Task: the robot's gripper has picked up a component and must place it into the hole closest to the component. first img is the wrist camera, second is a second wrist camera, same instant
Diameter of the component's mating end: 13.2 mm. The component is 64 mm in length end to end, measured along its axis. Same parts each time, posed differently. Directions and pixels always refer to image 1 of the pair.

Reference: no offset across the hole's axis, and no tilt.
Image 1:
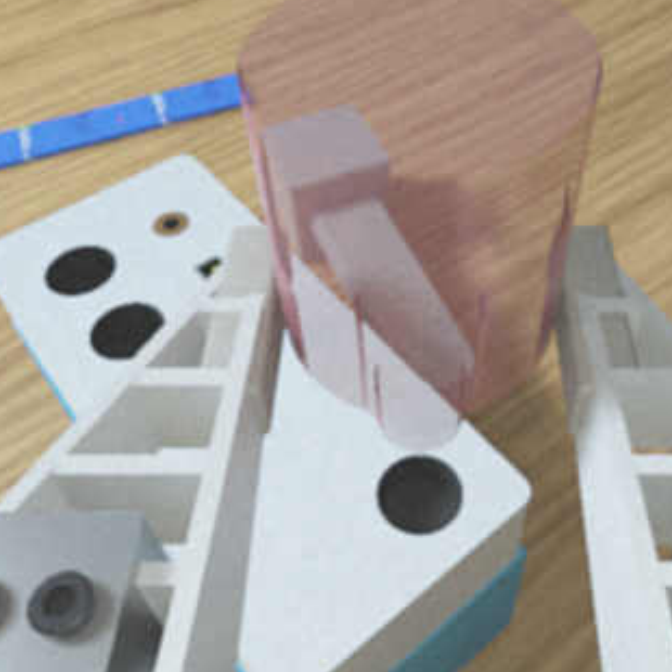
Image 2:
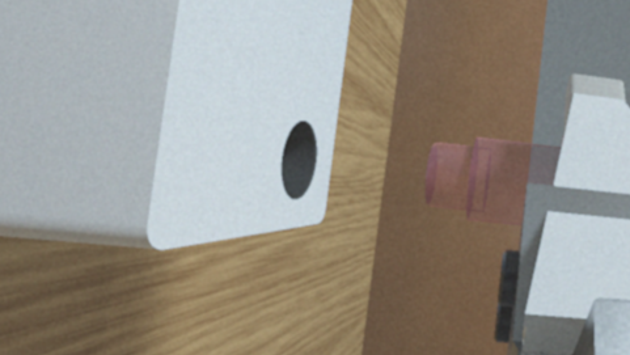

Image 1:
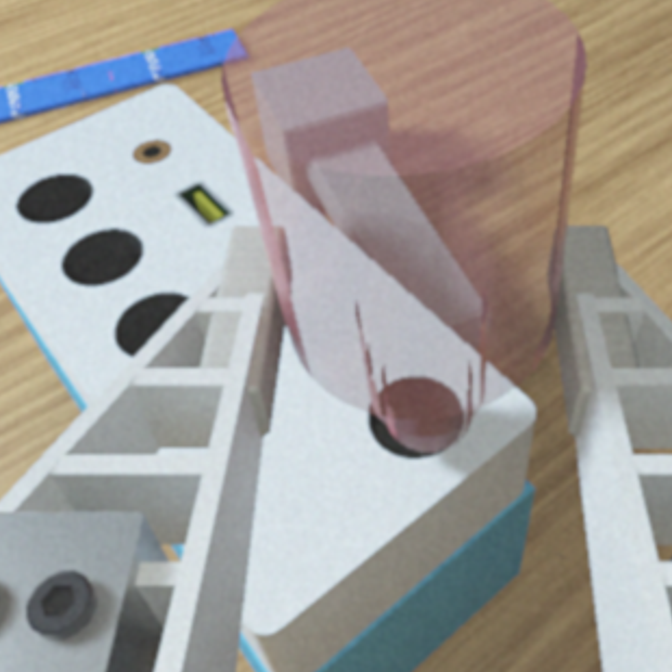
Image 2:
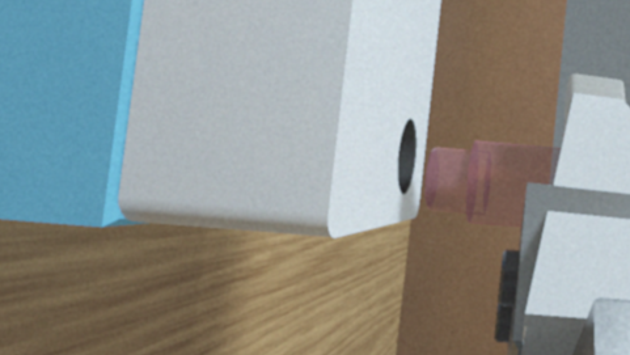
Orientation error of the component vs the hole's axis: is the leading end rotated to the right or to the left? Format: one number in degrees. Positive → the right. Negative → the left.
2
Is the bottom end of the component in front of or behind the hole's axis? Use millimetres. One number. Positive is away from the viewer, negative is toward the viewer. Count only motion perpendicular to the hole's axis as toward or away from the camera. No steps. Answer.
-4
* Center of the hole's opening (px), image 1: [415, 415]
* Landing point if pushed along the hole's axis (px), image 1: [429, 434]
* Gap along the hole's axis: 5 mm

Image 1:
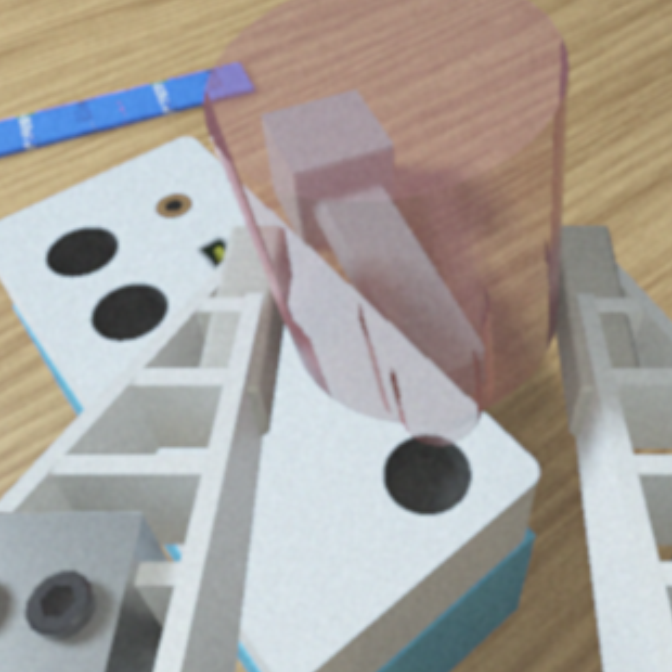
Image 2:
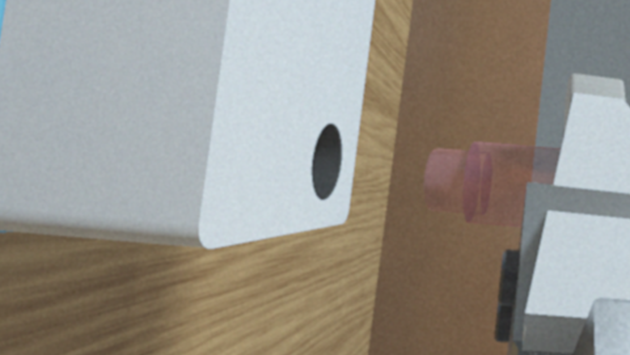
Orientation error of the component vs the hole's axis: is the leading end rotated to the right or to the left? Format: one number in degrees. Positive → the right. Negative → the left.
6
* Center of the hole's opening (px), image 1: [427, 473]
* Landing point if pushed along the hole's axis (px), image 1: [438, 473]
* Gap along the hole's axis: 21 mm

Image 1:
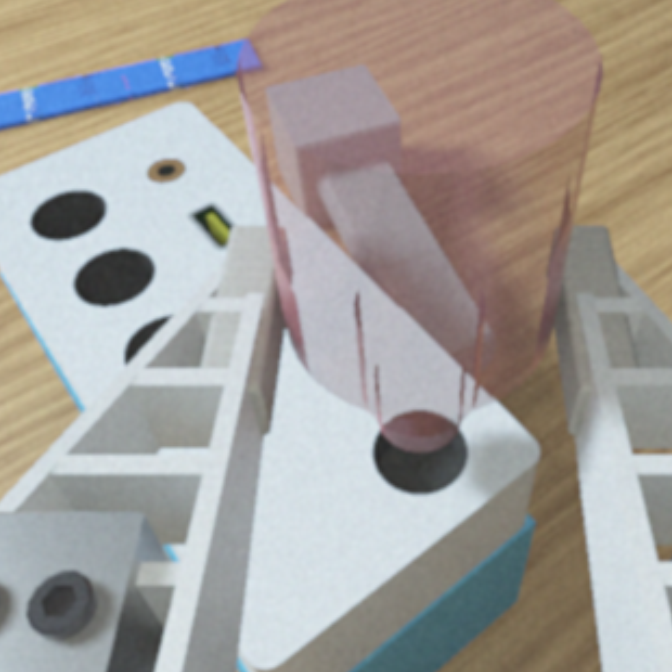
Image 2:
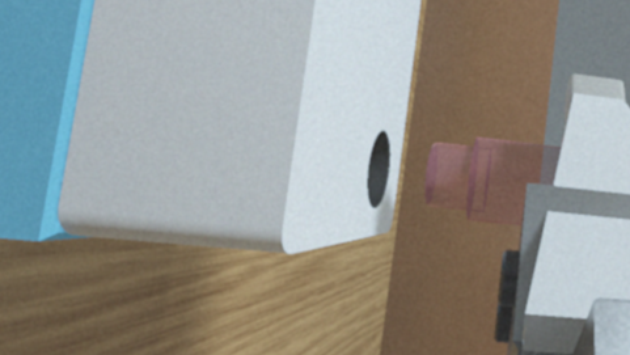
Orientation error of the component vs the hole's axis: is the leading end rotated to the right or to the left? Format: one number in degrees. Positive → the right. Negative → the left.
0
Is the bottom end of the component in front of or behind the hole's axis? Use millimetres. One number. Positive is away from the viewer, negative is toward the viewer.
0
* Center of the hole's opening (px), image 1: [420, 450]
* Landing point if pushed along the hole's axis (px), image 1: [419, 450]
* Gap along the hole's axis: 10 mm
